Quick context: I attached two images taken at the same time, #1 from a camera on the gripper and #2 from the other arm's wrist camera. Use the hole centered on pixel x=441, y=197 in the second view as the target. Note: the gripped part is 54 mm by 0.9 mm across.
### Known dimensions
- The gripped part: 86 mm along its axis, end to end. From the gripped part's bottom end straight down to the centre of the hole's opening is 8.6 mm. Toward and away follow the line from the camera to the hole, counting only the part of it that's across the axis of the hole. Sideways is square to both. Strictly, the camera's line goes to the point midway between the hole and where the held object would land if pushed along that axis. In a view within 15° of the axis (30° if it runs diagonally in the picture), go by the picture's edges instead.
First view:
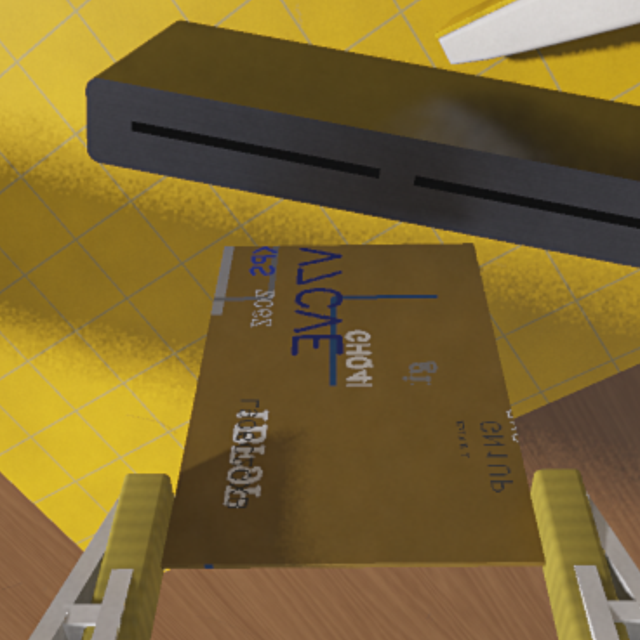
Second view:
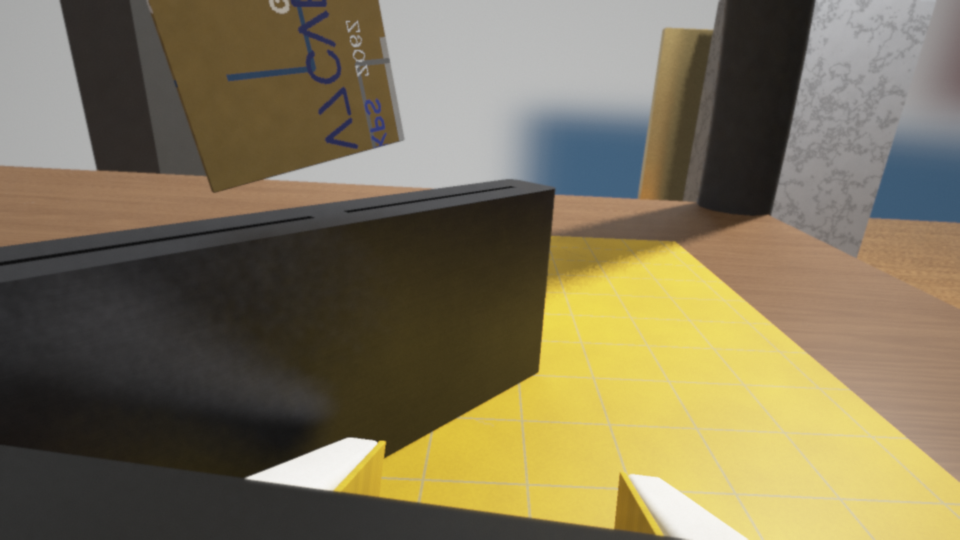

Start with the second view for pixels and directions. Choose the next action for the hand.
Tilt the gripped part's tail end 10° right, pivoting on its tip. Turn it 9° clockwise, as seen from its tail end. Move the gripped part 28 mm right and 2 mm to the far side. Then slide it straight in.
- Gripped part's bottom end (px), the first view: (348, 246)
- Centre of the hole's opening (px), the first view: (254, 149)
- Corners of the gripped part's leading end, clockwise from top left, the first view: (231, 246), (467, 242), (466, 246), (231, 249)
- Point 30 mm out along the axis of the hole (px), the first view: (219, 201)
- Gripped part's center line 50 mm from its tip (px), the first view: (350, 397)
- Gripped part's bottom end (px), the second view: (324, 162)
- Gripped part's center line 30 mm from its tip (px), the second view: (288, 20)
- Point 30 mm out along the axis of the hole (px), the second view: (443, 70)
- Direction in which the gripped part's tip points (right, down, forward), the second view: [0.13, 0.91, 0.38]
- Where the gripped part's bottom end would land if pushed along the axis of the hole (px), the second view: (326, 198)
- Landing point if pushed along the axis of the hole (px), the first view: (353, 230)
